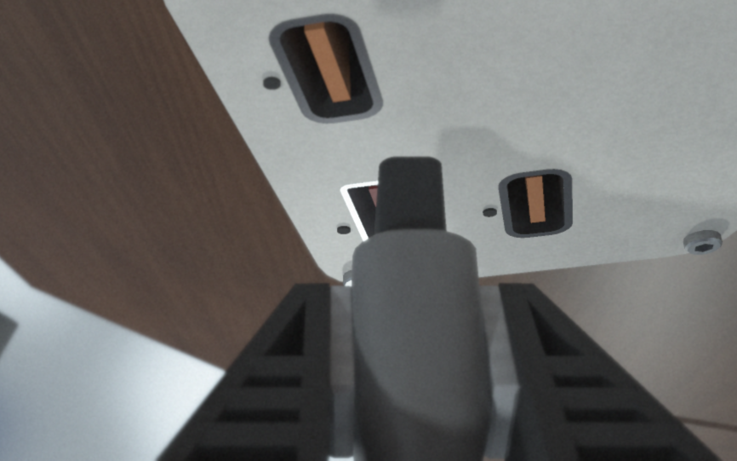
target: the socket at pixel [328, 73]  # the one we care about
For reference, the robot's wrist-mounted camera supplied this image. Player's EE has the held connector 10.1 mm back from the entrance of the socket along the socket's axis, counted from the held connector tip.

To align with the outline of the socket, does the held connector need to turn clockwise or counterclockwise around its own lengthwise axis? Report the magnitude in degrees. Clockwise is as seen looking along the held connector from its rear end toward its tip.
13° counterclockwise
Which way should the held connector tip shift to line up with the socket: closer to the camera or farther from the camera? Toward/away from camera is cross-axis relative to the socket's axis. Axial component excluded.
closer
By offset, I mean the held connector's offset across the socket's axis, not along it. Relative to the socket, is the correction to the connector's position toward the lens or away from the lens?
Toward the lens
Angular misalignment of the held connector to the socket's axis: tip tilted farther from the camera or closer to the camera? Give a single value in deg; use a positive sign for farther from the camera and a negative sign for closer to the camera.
3
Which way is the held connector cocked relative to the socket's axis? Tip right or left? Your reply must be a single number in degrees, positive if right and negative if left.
1
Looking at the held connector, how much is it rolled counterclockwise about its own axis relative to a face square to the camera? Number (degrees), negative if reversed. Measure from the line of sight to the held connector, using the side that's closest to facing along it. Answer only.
-5
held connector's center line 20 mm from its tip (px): (414, 360)
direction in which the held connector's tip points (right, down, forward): [0.00, -0.85, 0.52]
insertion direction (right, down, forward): [-0.02, -0.87, 0.48]
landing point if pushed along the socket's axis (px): (402, 121)
